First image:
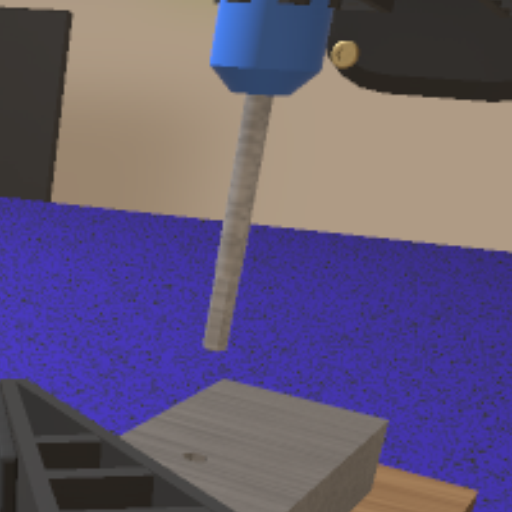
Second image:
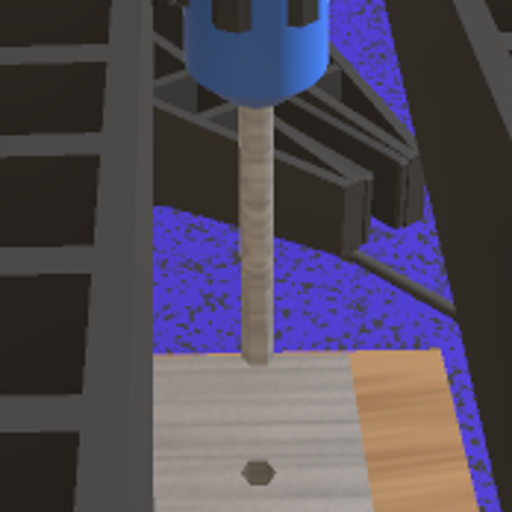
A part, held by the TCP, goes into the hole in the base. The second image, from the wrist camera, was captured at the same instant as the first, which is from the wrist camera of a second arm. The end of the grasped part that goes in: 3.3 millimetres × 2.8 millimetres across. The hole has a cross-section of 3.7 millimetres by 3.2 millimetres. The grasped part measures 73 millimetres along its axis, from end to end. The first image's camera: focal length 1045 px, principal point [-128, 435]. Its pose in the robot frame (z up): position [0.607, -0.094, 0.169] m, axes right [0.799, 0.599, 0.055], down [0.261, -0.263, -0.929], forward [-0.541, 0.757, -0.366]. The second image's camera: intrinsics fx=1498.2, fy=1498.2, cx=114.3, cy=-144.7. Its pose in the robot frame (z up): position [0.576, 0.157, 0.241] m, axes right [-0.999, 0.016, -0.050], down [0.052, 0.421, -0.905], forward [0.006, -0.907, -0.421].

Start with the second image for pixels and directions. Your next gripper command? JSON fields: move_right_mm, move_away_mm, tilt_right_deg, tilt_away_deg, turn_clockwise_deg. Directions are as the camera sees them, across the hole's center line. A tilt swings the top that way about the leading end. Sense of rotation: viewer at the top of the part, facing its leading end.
{"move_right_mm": -0.1, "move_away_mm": 0.0, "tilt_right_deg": 0, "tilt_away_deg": 0, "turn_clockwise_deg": 0}
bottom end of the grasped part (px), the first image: [214, 348]
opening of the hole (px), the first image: [195, 457]
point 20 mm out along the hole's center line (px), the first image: [220, 317]
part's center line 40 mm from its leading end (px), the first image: [271, 27]
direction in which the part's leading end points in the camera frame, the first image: [-0.05, 0.93, 0.36]
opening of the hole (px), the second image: [258, 472]
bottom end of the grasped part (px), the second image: [258, 358]
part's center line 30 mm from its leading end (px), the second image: [256, 109]
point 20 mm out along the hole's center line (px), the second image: [256, 325]
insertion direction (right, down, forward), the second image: [0.05, 0.91, 0.42]
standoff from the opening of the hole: 15.7 mm
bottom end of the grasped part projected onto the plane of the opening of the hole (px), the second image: [259, 472]
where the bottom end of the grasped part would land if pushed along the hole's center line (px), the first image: [194, 457]
